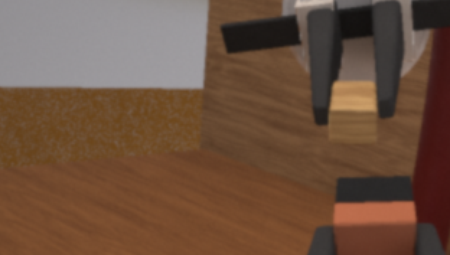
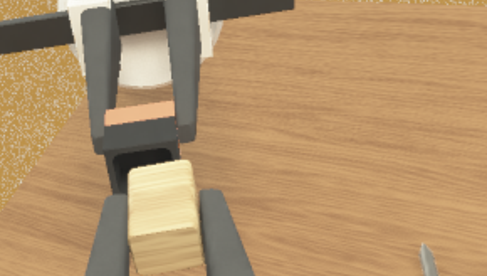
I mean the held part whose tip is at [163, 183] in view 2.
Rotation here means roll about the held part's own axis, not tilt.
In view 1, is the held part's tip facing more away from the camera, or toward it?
Toward
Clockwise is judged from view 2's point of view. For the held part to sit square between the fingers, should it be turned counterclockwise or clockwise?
Clockwise
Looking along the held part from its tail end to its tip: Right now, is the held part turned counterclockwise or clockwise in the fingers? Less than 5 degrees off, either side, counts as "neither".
Counterclockwise
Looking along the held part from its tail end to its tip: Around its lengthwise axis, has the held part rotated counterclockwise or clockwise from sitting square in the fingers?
Counterclockwise
